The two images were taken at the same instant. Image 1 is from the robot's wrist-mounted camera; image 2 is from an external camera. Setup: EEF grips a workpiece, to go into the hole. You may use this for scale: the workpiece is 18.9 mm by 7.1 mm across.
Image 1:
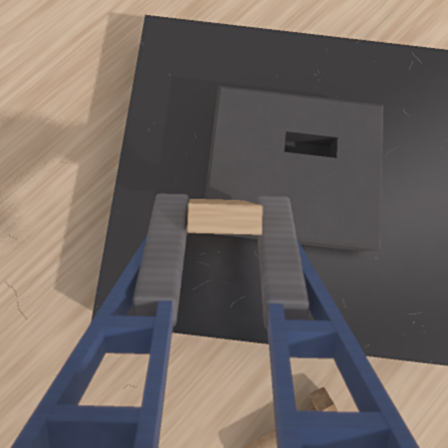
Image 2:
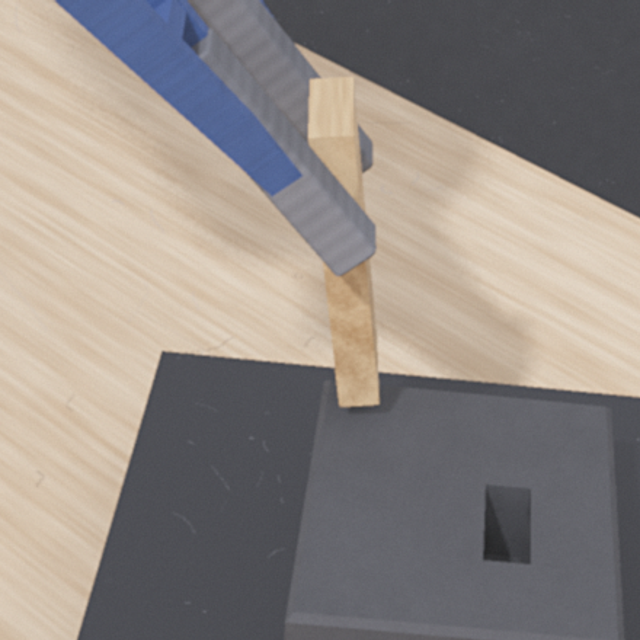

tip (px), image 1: [216, 210]
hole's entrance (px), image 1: [311, 144]
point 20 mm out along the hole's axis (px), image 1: [321, 132]
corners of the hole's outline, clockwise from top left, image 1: [285, 131], [337, 137], [336, 158], [284, 152]
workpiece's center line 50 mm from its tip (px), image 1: [224, 218]
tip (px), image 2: [358, 373]
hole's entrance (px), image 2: [507, 523]
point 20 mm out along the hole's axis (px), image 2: [521, 430]
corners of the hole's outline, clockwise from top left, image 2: [485, 484], [531, 488], [530, 564], [482, 560]
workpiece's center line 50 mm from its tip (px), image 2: [333, 126]
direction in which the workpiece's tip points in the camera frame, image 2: [0.03, 0.72, 0.70]
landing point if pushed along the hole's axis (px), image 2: [357, 393]
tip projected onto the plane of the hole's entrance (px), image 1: [215, 211]
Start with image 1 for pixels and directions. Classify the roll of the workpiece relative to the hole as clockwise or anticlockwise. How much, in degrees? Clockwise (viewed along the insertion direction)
anticlockwise, 5°
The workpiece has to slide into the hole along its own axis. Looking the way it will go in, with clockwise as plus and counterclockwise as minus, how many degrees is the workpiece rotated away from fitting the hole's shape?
-5°
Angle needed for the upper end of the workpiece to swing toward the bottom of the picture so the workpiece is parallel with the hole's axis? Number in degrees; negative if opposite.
-8
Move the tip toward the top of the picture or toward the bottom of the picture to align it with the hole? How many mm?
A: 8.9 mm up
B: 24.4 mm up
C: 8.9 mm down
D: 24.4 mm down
B
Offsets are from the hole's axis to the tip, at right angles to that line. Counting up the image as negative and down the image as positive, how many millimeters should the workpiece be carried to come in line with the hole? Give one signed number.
-24.4 mm
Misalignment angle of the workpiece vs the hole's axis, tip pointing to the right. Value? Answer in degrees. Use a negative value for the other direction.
-2
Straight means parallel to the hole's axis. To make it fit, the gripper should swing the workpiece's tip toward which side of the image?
Right
